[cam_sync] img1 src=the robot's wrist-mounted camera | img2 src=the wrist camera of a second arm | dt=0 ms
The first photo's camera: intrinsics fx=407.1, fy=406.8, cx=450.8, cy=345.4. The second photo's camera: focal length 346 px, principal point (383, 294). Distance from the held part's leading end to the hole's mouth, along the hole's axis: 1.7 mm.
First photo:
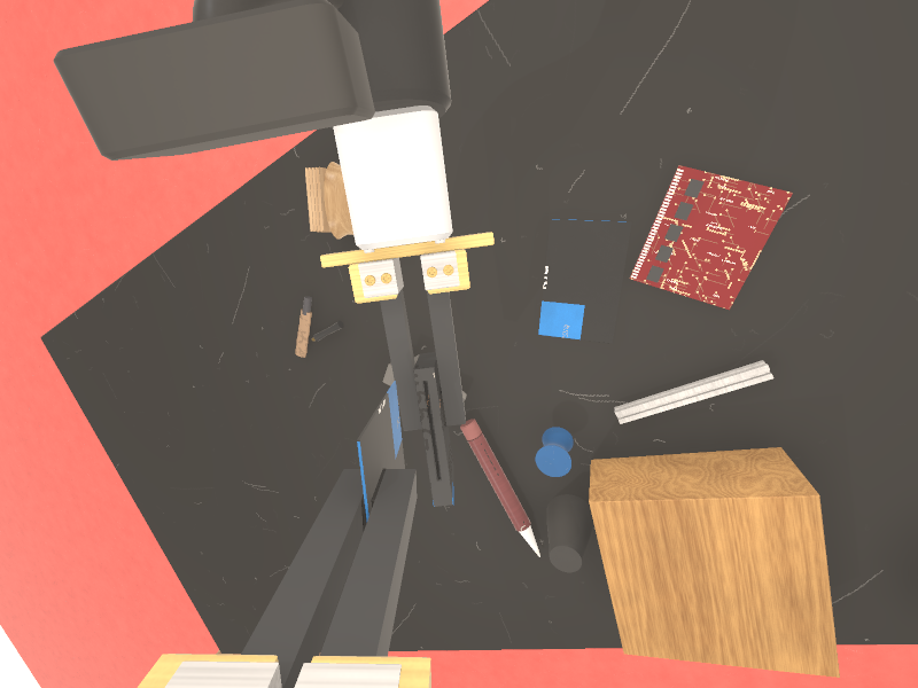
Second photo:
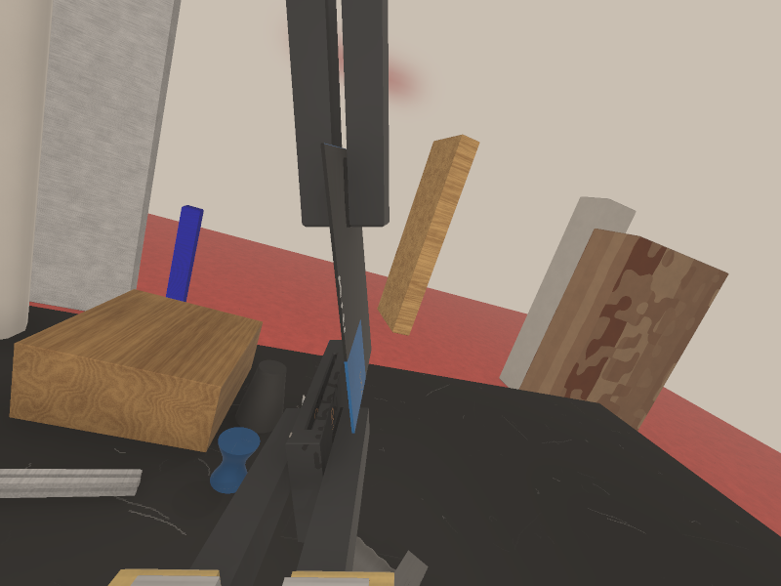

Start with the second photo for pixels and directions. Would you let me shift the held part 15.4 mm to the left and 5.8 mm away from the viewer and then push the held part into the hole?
No. Tilt the held part's tail end 2° to the right and 3° away from the viewer, pivoting on its tip. Turn it 2° anticlockwise, as seen from its tail end. Then make that move, and slide it straight in.

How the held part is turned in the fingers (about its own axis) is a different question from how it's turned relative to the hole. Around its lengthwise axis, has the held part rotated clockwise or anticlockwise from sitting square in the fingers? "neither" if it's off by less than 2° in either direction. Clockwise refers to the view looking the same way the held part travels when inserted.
anticlockwise
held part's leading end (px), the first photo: (400, 431)
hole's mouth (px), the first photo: (432, 432)
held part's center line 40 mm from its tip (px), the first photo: (389, 462)
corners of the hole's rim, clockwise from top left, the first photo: (423, 383), (426, 383), (440, 478), (437, 478)
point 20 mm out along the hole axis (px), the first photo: (429, 448)
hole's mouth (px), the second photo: (324, 383)
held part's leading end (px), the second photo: (363, 383)
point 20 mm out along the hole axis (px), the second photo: (320, 338)
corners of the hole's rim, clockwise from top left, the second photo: (333, 353), (336, 353), (311, 427), (306, 427)
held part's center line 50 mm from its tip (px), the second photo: (352, 261)
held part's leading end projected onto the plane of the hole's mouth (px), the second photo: (363, 387)
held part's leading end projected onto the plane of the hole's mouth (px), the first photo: (400, 430)
